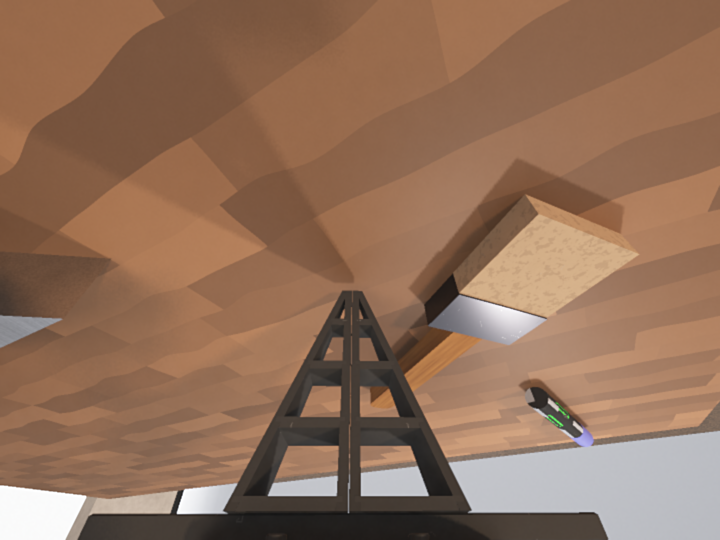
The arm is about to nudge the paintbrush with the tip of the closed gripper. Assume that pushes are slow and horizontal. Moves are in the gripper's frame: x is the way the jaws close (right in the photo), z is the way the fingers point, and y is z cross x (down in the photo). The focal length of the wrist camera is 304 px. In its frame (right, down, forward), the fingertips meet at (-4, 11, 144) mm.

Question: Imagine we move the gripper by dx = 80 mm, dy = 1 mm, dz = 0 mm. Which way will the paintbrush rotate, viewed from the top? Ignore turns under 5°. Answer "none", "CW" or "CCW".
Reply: CW

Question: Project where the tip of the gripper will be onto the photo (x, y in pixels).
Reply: (518, 297)
